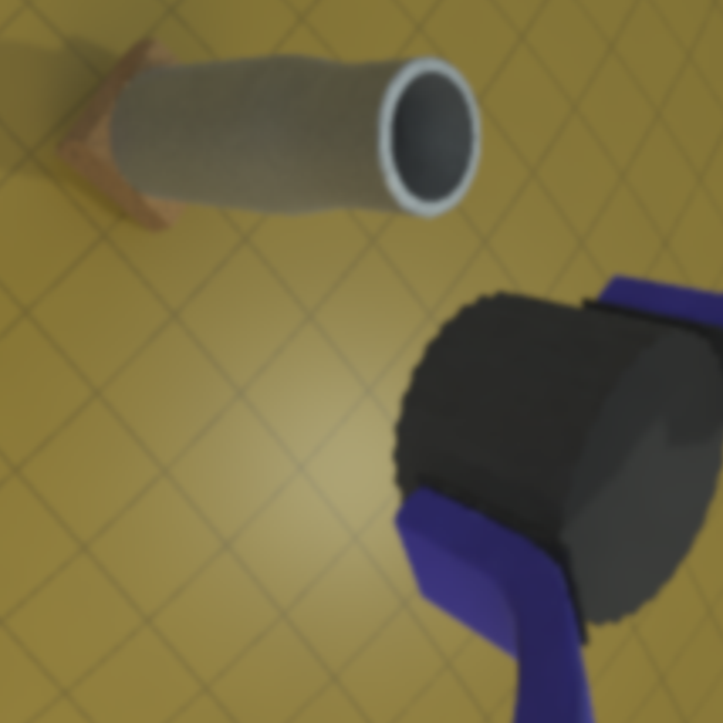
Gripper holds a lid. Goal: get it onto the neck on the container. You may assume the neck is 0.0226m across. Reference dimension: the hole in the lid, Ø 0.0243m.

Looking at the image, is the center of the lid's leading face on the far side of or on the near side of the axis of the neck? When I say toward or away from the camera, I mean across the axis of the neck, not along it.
Near side

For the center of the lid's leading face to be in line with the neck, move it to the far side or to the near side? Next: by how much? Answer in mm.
Far side, 12 mm

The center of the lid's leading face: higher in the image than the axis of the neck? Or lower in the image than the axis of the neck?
Lower

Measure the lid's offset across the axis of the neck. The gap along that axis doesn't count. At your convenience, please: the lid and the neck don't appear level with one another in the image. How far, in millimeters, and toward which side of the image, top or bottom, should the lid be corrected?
Toward the top, 34 mm

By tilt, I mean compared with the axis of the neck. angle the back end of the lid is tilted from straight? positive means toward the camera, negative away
+4°
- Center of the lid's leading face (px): (482, 417)
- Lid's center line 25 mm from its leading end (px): (635, 476)
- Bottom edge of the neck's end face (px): (424, 213)
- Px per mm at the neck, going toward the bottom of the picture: 7.1
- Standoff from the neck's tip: 29 mm
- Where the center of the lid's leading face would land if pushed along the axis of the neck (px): (337, 368)
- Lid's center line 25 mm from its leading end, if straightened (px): (644, 471)
